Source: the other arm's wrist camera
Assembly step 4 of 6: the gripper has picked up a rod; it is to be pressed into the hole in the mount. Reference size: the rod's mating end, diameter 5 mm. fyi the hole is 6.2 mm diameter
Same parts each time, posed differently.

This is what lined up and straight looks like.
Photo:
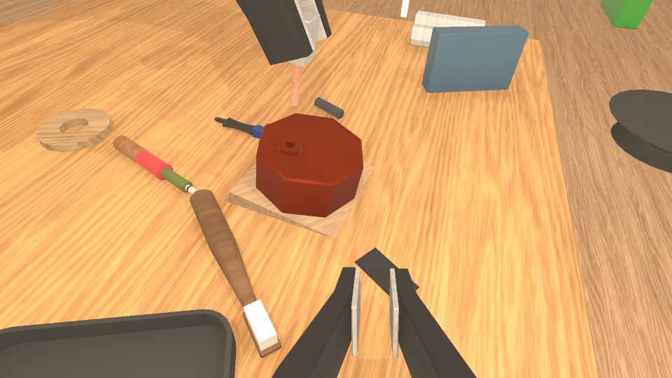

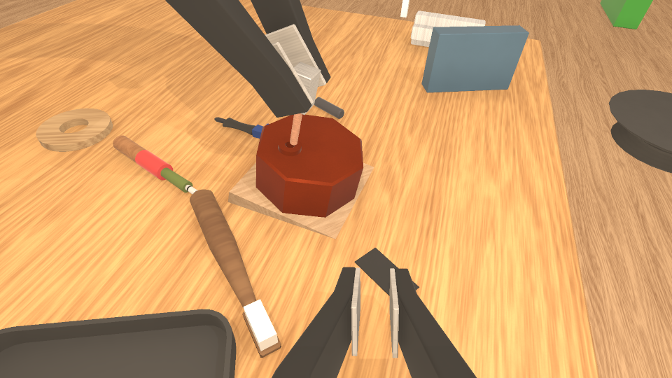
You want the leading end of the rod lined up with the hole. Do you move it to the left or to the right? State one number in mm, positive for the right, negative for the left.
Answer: -2.1
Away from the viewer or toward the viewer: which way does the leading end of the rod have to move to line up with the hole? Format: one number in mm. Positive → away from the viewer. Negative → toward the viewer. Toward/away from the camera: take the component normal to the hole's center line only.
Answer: -1.2
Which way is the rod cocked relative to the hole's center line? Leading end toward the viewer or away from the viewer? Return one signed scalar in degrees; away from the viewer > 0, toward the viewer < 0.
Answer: 0
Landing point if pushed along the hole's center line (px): (293, 143)

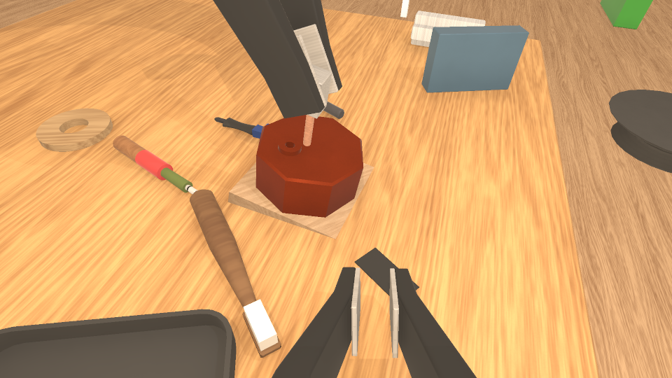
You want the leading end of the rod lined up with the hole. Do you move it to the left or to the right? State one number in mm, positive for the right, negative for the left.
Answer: -10.6
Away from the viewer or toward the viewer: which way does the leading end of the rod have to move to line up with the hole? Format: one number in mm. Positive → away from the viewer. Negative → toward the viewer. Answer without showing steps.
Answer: 3.3
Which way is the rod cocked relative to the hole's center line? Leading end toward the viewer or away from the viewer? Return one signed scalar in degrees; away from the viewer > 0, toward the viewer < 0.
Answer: 6
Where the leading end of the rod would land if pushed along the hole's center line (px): (306, 149)

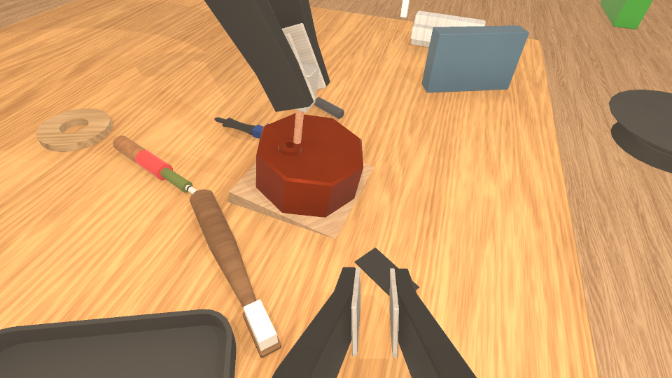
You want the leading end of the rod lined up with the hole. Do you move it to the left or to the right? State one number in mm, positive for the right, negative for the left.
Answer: -4.4
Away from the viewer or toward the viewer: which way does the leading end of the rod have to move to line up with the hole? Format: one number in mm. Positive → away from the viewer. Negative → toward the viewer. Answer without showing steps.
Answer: -2.8
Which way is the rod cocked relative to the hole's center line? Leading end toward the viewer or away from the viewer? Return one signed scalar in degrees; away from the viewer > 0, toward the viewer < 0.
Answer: 0
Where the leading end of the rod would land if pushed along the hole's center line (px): (297, 142)
